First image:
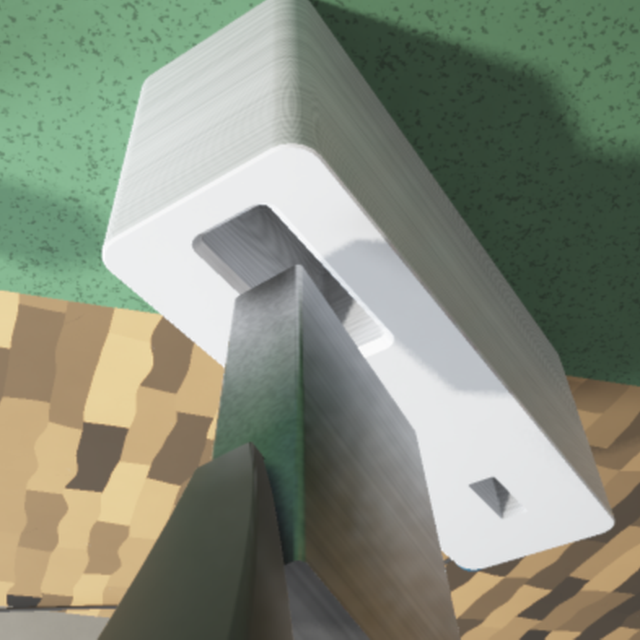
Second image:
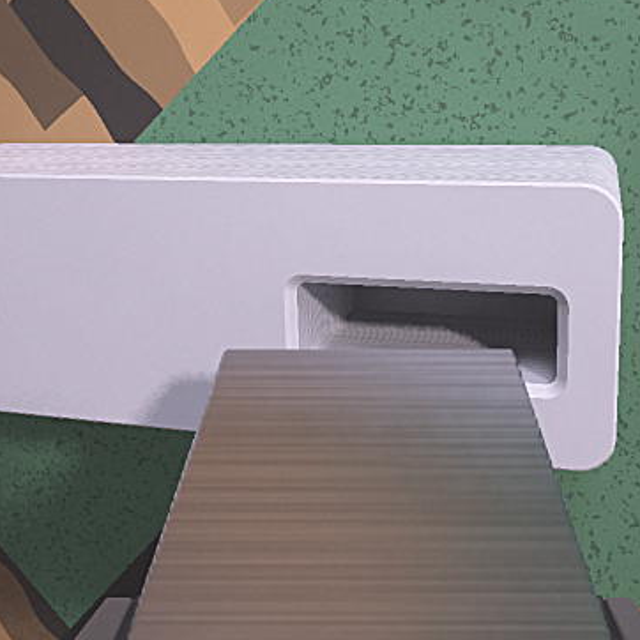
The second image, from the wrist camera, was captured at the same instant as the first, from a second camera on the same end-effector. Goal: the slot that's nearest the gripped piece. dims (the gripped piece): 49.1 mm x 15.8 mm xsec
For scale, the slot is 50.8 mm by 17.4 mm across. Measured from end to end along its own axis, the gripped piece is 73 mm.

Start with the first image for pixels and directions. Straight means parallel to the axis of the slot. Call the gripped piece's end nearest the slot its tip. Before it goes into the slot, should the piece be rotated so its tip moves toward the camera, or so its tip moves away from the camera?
It should be rotated so its tip moves toward the camera.
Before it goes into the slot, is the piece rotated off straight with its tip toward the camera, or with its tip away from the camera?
It's rotated with its tip away from the camera.
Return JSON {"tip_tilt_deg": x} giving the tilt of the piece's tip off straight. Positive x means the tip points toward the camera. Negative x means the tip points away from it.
{"tip_tilt_deg": -17}
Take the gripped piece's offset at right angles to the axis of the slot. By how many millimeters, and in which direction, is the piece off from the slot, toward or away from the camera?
2.2 mm away from the camera
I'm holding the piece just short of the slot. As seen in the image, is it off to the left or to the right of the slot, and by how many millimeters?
To the right, 5.8 mm
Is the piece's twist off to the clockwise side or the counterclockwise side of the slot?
clockwise
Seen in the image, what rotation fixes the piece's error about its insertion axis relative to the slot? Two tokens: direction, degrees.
anticlockwise 2
